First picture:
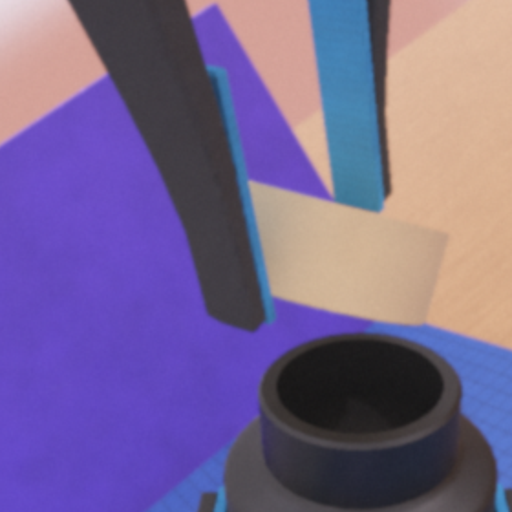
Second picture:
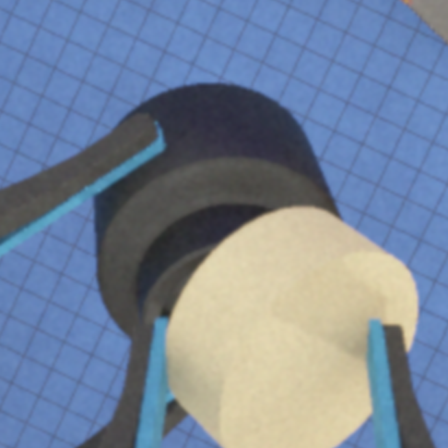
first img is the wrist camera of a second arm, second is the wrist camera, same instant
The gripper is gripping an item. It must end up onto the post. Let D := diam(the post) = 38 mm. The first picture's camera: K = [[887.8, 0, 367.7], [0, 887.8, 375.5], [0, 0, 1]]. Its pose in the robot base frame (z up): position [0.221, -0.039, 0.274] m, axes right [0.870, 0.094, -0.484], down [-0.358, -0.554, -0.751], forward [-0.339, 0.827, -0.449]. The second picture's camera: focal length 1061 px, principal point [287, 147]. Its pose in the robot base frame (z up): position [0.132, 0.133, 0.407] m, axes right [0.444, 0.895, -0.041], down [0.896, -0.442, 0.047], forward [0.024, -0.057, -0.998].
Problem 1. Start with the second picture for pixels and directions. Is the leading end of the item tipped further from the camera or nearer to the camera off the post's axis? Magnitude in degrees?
nearer, 7°

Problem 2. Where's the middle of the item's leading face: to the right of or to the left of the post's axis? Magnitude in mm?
right, 5.4 mm

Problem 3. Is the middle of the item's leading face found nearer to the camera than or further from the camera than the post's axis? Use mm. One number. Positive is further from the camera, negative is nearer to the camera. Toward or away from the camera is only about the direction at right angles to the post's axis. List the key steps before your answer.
The second picture: leading end at [265, 313], post at [237, 322]
The first picture: leading end at [311, 293], post at [360, 382]
Let g be the gap along the axis, d the offset away from the second picture's camera, and s the offset to the right in the second picture
s ≈ 5.4 mm
In the second picture it looks -0.3 mm out along the axis: 0.63 g + 0.78 d - 0.02 s = -0.3
In the first picture it looks 16.6 mm out along the axis: 0.83 g - 0.2 d + 0.53 s = 16.6
Solving: g = 13.8 mm, d = -11.4 mm
So: -11.4

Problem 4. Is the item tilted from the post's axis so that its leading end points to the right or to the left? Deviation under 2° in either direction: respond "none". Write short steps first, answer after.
Leading end at [265, 313]
10 mm back along its center line: [299, 342]
If it were straight, that would be at [274, 349]
The difference has a component of 26.0 px to the right
At about 5.76 px/mm, that's 26.0 / 5.76 = 4.5 mm
Its rear end leans asin(4.5 / 10) = 27° that way, so its leading end points to the left
So: left
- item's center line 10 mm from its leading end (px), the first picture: [324, 240]
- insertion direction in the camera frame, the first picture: [0.00, 0.83, 0.56]
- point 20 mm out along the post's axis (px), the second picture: [253, 390]
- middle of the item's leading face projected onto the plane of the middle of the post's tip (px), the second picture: [253, 269]
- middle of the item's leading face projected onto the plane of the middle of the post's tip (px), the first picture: [314, 356]
